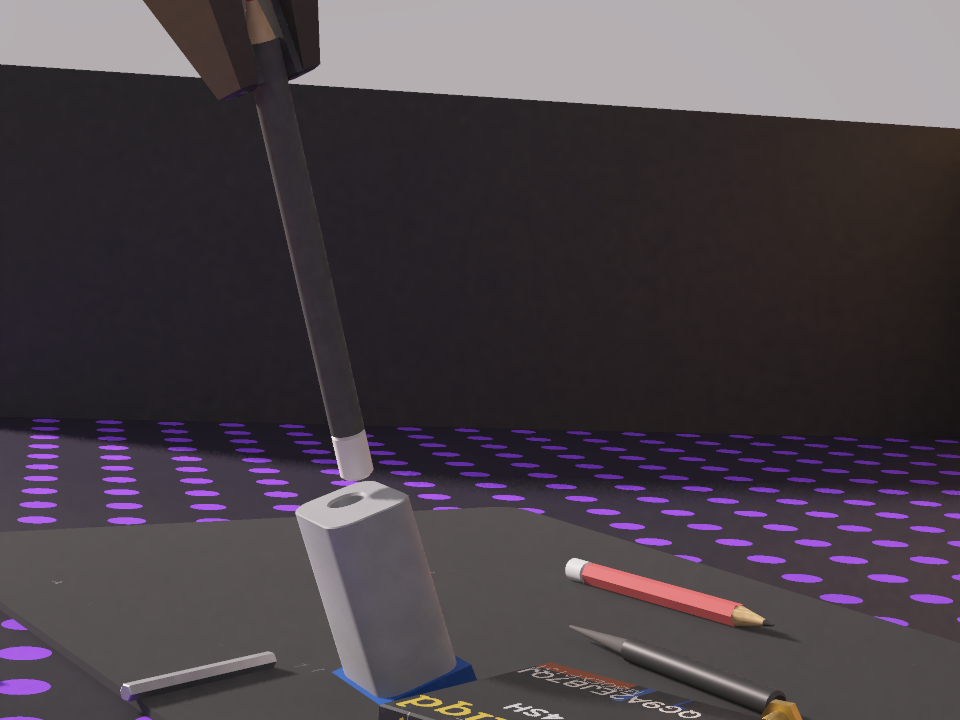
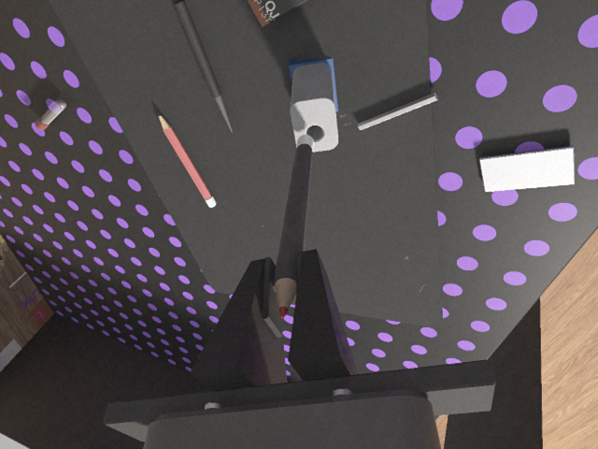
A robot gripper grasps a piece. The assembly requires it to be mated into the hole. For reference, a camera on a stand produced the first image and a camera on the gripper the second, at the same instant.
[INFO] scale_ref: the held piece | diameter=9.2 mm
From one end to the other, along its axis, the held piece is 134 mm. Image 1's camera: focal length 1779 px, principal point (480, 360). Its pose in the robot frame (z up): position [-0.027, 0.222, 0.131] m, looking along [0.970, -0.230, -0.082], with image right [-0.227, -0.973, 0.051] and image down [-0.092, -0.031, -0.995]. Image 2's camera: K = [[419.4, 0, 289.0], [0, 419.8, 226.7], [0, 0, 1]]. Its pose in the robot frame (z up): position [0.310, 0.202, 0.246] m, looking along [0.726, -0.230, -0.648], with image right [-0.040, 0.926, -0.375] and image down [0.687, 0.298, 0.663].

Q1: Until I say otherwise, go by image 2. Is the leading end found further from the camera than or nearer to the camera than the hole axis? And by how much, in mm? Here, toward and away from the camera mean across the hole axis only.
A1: Further, 2.4 mm

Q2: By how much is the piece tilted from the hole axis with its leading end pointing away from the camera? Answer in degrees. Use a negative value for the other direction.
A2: 8

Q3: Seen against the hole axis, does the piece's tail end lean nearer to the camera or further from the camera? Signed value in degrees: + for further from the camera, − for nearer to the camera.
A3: -8

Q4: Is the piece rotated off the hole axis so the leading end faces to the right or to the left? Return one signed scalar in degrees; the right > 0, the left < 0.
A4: 2

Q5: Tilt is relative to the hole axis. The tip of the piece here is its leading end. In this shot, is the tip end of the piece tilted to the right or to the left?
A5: It's tilted to the right.

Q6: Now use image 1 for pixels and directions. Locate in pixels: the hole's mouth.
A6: (346, 499)

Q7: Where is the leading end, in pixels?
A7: (357, 475)

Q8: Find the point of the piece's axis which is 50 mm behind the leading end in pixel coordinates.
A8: (319, 304)

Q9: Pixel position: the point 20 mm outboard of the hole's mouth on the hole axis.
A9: (326, 431)

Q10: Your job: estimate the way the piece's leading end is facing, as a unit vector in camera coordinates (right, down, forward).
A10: [0.18, 0.92, 0.34]

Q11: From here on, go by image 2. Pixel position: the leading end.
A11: (305, 141)

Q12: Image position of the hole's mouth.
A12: (314, 133)

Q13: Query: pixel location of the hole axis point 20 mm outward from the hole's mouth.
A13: (315, 152)

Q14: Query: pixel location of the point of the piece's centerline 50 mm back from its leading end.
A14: (300, 184)

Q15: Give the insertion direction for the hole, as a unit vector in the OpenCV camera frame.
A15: [0.04, -0.67, 0.74]

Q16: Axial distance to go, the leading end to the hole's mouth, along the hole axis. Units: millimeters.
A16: 4.8 mm

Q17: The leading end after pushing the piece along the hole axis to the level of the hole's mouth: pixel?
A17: (305, 137)

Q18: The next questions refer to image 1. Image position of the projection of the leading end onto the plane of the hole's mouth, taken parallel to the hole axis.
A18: (362, 491)
